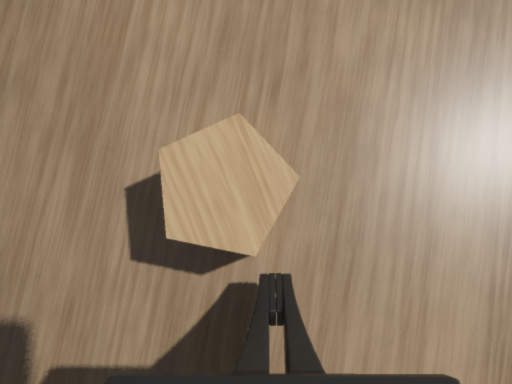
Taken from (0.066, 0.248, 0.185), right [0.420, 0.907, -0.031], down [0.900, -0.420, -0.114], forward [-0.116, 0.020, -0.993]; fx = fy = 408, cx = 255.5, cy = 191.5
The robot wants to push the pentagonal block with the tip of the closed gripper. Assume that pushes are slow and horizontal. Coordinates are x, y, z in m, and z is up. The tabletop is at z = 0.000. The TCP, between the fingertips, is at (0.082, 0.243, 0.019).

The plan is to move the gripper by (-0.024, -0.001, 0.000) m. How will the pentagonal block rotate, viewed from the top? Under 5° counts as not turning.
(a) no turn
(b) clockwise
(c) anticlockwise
a

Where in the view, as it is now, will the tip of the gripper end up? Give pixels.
(247, 227)

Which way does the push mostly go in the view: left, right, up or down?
up

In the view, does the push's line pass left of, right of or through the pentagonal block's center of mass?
Through it
